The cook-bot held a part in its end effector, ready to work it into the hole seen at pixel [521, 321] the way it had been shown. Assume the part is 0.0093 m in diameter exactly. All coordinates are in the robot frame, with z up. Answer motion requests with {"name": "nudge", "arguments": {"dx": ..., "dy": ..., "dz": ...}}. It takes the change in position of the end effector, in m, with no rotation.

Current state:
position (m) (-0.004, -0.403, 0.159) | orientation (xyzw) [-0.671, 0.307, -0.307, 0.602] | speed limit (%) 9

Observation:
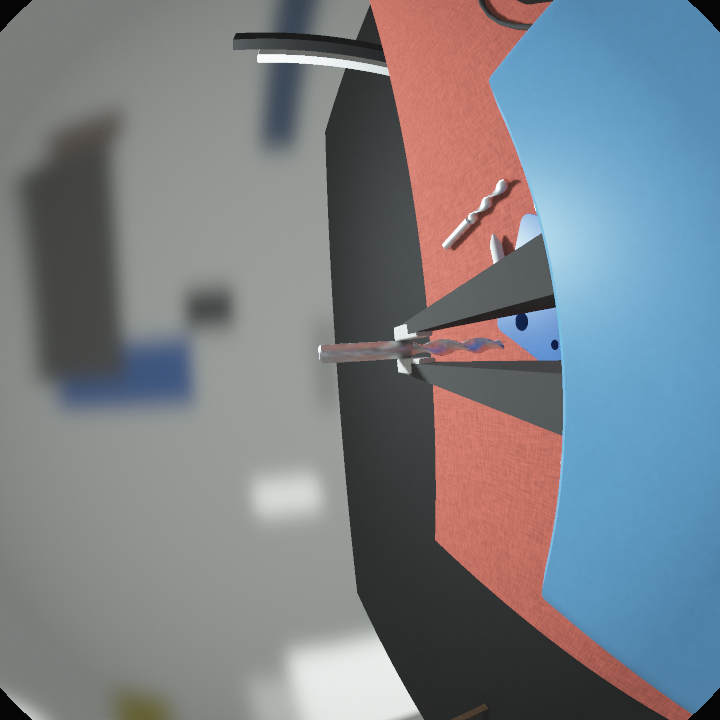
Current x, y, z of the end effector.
(-0.004, -0.403, 0.159)
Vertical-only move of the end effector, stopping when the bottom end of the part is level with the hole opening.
{"name": "nudge", "arguments": {"dx": 0.000, "dy": 0.000, "dz": -0.002}}
